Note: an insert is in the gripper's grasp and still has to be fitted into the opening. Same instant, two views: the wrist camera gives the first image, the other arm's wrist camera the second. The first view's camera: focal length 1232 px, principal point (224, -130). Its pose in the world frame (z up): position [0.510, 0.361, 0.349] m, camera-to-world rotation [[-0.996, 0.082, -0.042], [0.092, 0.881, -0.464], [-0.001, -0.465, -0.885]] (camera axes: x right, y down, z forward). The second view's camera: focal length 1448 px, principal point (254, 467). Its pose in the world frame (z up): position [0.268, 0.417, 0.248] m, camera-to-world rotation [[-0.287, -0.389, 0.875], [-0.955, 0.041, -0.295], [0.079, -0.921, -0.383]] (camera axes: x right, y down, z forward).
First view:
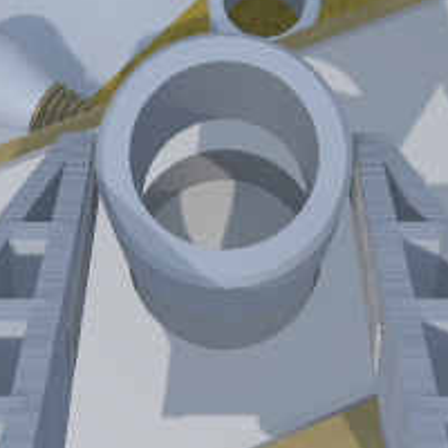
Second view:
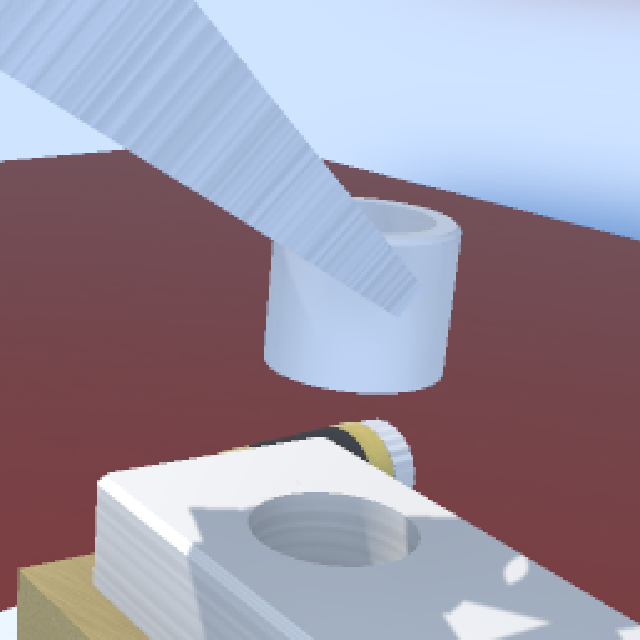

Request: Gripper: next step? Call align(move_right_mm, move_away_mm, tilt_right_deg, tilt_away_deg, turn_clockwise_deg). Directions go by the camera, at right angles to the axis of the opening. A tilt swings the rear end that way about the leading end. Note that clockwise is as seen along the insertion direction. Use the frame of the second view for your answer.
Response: align(-0.2, 0.0, 0, 0, 0)
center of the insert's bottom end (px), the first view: (224, 200)
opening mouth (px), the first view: (224, 245)
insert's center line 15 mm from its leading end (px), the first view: (224, 175)
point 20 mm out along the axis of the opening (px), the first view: (224, 221)
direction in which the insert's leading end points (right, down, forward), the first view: [0.00, 0.46, 0.89]
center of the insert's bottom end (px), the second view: (353, 363)
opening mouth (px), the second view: (334, 527)
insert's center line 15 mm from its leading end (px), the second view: (361, 284)
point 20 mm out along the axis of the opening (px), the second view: (344, 432)
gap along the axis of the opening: 33.8 mm
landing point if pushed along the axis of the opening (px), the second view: (334, 527)
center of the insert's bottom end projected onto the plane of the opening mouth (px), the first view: (224, 244)
